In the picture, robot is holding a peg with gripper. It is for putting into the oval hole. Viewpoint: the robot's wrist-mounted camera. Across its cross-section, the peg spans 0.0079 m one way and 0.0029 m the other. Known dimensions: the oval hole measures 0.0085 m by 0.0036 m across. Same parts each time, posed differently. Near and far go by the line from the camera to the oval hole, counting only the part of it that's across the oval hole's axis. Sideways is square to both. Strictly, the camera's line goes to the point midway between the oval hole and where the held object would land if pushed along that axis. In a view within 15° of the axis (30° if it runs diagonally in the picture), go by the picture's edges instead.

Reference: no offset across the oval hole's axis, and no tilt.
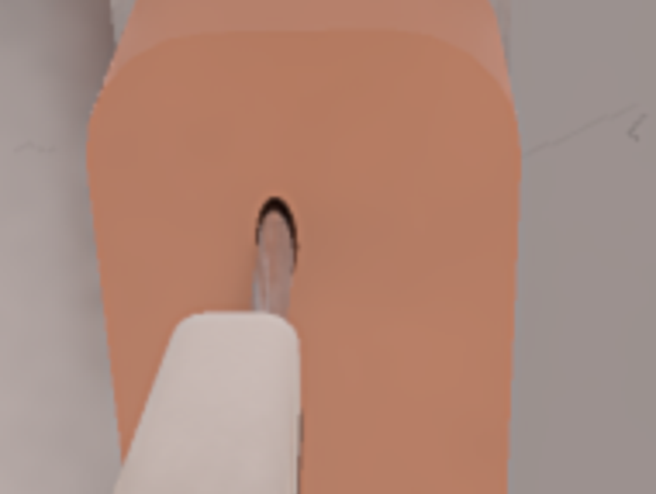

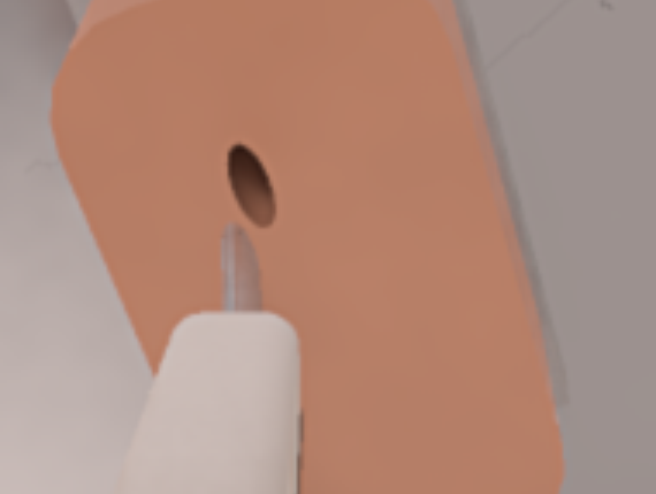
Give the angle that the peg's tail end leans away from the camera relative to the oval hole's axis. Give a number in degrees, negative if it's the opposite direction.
-2.0
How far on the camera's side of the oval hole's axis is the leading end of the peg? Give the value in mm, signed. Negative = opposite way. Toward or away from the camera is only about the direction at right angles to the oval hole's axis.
-1.9

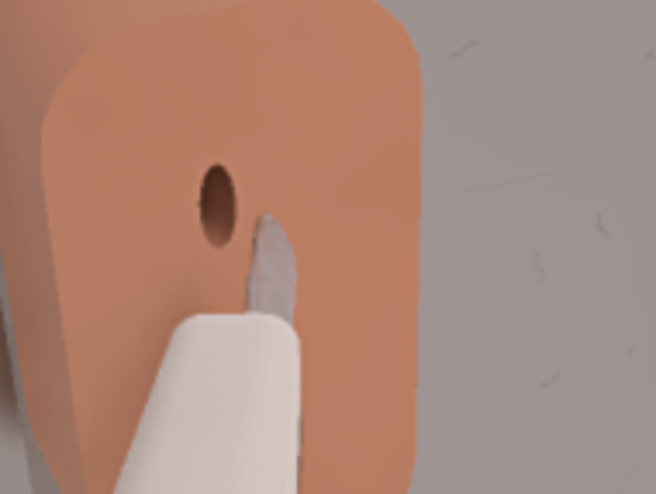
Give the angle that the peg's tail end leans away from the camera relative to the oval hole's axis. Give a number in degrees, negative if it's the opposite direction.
-16.3
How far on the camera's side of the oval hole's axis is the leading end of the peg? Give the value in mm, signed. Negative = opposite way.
1.0

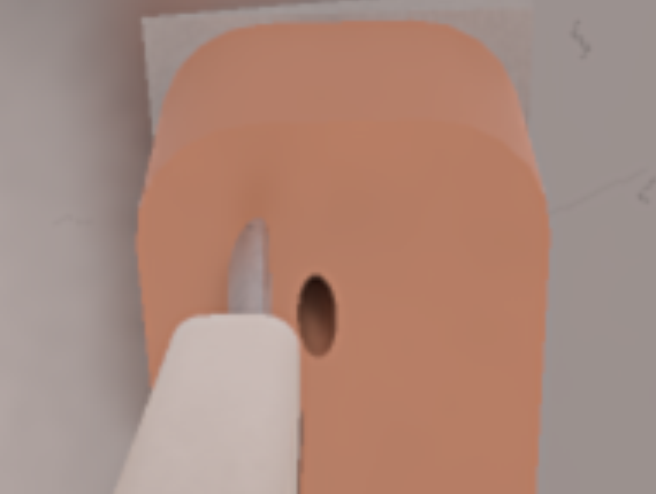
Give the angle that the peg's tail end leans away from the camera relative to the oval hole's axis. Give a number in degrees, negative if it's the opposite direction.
-0.5
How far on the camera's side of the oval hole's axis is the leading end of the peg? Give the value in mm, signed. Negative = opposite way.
7.9
